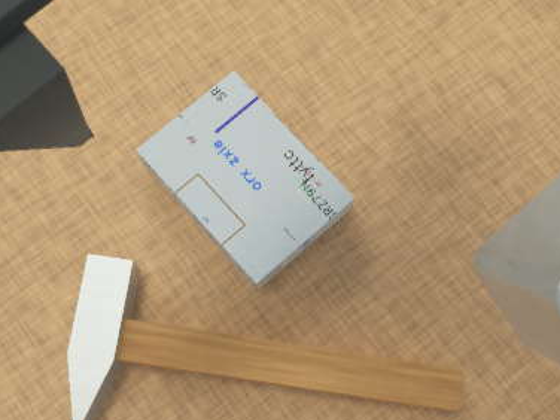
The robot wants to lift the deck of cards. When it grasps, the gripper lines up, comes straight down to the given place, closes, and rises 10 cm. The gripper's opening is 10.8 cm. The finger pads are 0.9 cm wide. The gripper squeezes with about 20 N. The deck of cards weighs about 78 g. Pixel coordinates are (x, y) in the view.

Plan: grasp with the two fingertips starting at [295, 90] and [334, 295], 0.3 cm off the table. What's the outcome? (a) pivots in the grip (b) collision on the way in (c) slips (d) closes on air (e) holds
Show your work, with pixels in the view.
Way in: clear.
The fingers overlap it by 1.4 cm from their tips.
They meet a corner or a slope.
That's too steep for friction to hold.
Answer: c
